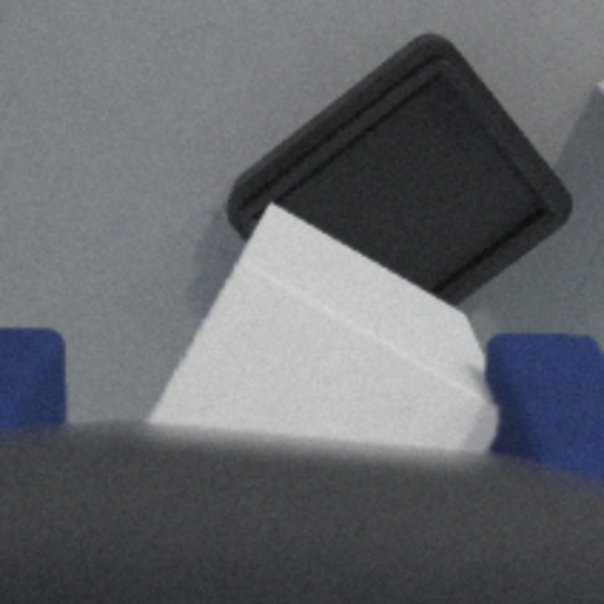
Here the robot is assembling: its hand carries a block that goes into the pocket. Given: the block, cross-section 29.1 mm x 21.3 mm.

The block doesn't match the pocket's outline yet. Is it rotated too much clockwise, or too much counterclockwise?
It's rotated too much counterclockwise.
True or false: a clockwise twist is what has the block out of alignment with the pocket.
False
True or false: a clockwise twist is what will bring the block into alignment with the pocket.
True
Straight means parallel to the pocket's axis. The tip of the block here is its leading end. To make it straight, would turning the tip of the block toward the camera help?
Yes
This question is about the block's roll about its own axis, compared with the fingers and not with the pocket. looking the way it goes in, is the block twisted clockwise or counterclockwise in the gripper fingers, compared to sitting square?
clockwise
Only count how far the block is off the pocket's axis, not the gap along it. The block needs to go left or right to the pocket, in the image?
Right
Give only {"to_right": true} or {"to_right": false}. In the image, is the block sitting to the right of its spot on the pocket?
{"to_right": false}
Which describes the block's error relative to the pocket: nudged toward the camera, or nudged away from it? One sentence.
It's nudged toward the camera.
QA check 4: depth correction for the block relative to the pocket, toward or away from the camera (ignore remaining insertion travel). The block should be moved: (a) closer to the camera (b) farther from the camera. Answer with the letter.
b
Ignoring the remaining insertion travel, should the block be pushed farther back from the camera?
Yes.
